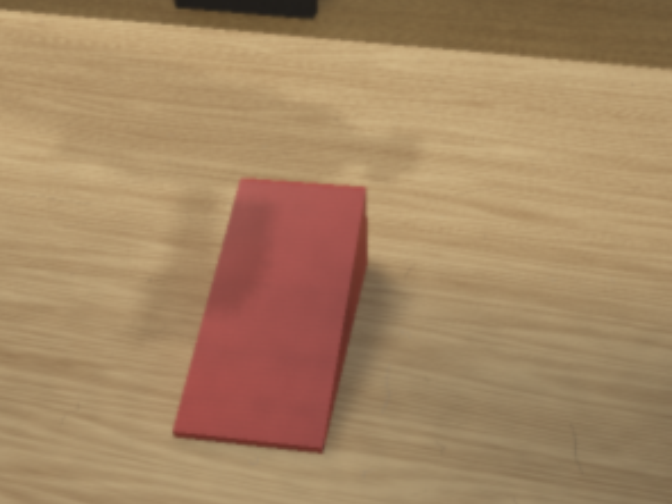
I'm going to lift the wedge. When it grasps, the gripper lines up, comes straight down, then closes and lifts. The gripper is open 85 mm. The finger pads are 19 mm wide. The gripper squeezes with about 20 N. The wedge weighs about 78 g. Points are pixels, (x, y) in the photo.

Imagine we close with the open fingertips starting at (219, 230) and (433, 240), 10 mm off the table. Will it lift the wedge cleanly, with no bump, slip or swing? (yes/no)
yes
